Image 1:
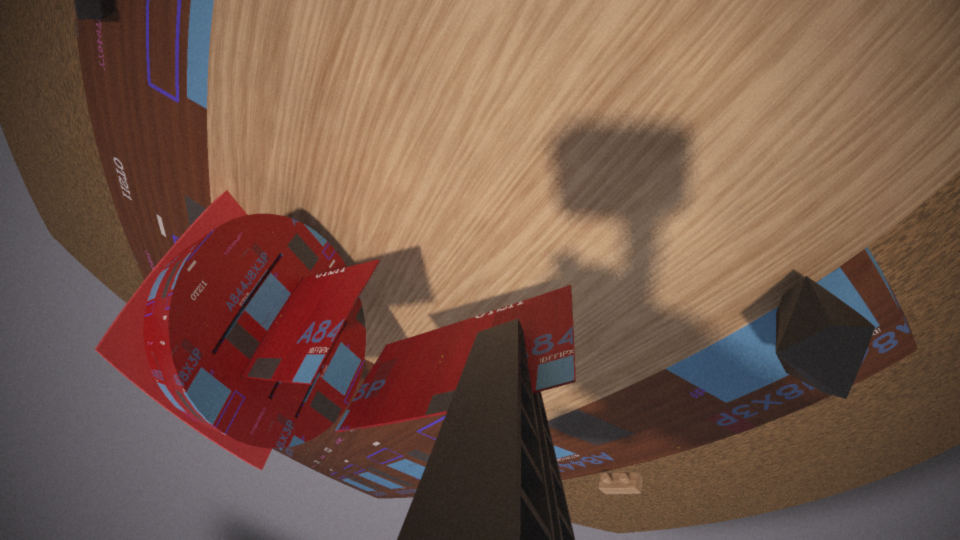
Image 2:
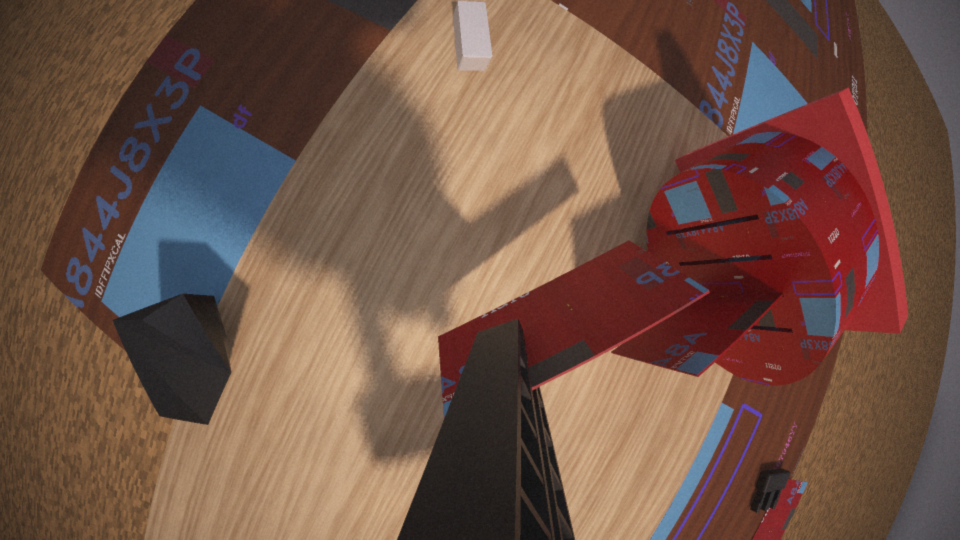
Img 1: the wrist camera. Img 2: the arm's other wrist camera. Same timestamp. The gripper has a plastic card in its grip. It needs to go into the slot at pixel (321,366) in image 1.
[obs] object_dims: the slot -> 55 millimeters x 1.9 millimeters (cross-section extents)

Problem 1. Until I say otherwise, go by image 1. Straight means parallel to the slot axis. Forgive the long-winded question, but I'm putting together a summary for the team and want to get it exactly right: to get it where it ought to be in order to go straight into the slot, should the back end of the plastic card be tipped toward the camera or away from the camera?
Toward
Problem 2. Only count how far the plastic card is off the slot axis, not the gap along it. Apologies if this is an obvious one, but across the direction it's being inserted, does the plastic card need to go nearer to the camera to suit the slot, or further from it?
further
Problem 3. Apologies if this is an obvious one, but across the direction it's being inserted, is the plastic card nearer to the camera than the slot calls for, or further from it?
nearer
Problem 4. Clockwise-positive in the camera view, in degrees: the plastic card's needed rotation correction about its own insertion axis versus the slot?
-16.8°
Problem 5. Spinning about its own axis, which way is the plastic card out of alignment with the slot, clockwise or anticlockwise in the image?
It's out clockwise.
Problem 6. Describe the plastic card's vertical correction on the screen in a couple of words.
Move it up
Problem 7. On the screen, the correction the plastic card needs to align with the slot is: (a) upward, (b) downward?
(a) upward
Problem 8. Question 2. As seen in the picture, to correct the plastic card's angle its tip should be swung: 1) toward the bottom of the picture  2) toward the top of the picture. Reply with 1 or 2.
2
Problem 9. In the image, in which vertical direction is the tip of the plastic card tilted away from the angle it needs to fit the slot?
Down
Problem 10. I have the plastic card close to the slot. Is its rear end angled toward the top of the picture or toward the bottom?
Top
